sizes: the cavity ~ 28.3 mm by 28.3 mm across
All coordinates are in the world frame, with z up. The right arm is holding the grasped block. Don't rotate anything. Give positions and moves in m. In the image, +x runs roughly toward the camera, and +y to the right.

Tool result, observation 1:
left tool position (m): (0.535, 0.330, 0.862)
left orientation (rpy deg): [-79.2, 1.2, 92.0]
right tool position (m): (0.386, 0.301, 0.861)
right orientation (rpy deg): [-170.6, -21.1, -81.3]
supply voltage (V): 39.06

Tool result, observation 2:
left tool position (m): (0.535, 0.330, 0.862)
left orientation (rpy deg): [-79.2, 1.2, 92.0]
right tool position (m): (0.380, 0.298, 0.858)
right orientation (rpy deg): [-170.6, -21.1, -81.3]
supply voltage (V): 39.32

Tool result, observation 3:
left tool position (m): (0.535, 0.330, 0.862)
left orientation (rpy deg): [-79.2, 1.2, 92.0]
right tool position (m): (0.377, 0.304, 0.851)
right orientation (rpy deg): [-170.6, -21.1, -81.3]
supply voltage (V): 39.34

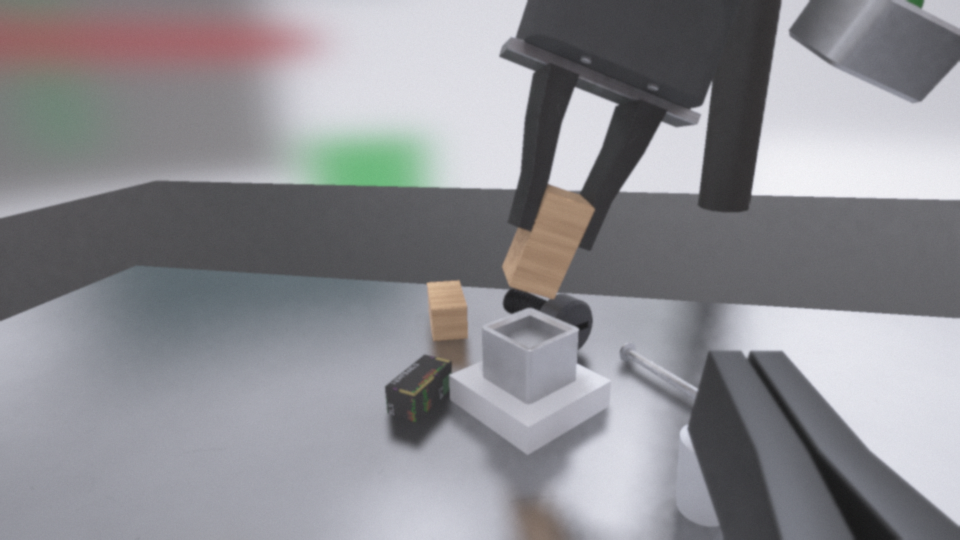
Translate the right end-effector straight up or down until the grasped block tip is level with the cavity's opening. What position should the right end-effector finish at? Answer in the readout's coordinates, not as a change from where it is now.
(0.377, 0.304, 0.828)

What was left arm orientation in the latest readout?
[-79.2, 1.2, 92.0]

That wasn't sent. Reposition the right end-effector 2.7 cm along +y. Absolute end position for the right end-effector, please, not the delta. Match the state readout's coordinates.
(0.377, 0.331, 0.851)
